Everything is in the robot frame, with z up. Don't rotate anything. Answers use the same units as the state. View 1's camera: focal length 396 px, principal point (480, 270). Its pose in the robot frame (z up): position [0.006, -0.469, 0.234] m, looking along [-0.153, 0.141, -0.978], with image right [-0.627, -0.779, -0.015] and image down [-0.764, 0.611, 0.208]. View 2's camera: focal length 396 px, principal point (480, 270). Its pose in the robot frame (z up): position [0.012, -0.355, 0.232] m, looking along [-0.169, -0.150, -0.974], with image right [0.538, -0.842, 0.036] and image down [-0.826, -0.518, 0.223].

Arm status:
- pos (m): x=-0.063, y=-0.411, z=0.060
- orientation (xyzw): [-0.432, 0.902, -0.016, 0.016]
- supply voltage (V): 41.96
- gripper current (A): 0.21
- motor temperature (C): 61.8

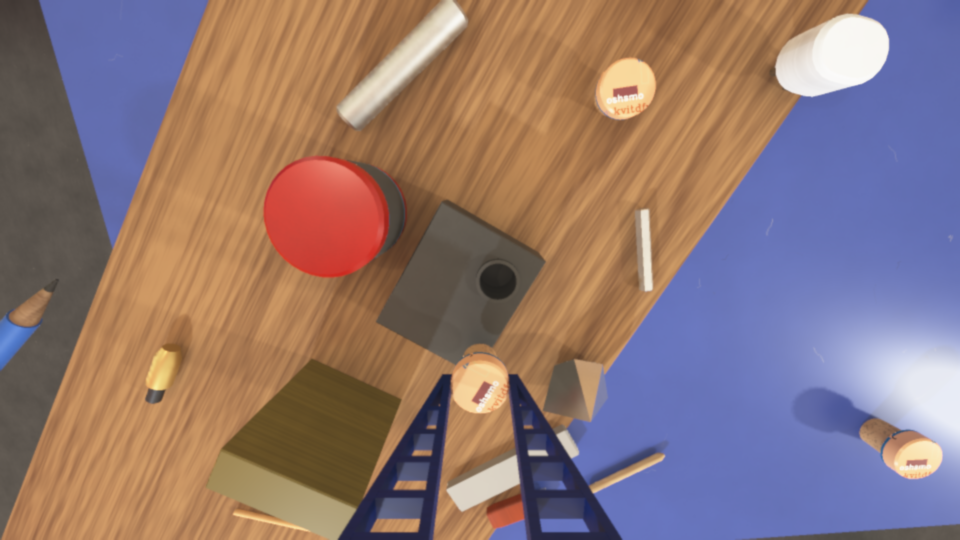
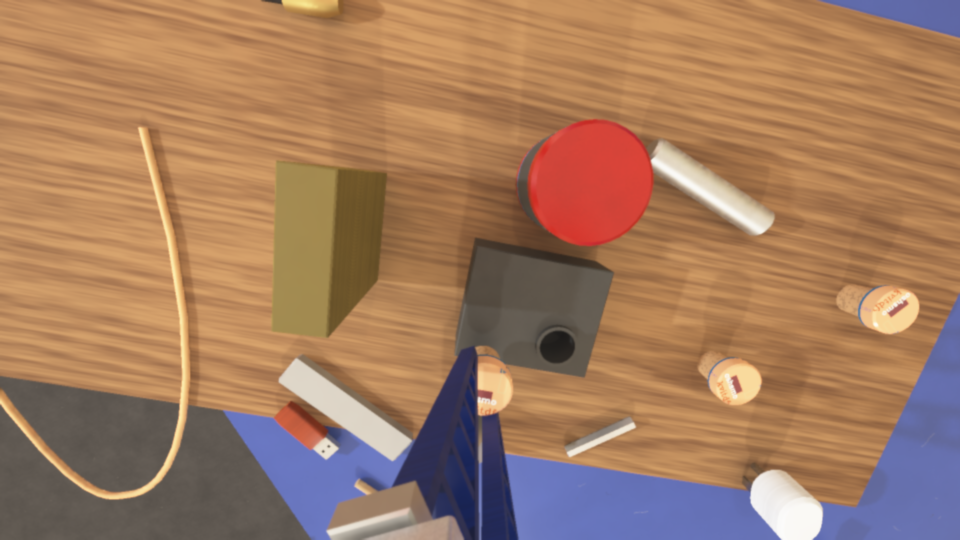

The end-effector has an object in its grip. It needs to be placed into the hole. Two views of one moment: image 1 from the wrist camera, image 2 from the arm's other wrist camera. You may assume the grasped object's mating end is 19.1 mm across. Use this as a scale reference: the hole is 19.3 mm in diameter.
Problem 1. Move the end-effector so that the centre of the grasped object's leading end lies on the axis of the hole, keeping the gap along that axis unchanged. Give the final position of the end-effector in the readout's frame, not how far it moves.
x=-0.038, y=-0.443, z=0.060
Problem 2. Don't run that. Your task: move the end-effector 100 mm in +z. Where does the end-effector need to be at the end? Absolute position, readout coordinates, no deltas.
x=-0.063, y=-0.411, z=0.160
